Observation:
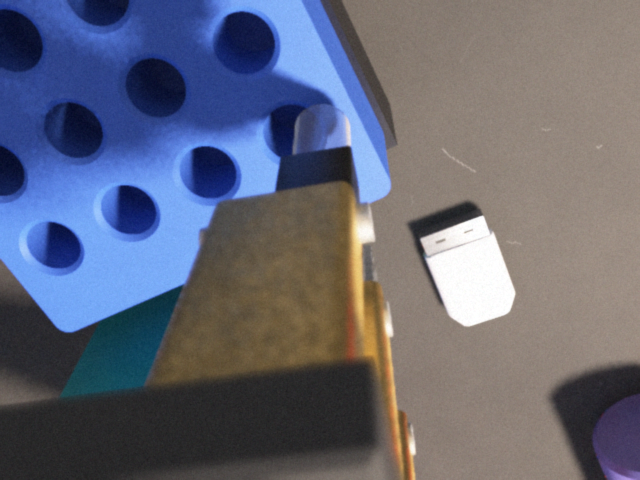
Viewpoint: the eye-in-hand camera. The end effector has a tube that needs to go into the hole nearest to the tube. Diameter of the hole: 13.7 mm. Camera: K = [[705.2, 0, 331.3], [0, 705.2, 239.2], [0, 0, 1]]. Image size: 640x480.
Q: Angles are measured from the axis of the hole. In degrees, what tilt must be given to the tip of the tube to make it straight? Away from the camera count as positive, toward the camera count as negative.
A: +8.2°
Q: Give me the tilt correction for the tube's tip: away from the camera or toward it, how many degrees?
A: Away from the camera, 8.2°
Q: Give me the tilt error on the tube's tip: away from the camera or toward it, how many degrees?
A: Toward the camera, 8.2°
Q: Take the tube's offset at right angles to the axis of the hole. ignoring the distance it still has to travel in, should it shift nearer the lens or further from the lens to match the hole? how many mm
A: further from the lens, 4.1 mm
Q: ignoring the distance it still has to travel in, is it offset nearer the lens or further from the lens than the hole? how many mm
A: nearer the lens, 4.1 mm
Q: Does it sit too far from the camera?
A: No.
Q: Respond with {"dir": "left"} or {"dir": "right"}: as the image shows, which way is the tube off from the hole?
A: {"dir": "right"}
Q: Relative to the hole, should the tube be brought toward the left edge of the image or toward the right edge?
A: It should be brought toward the left edge.
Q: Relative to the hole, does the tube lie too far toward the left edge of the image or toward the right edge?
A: It lies too far toward the right edge.
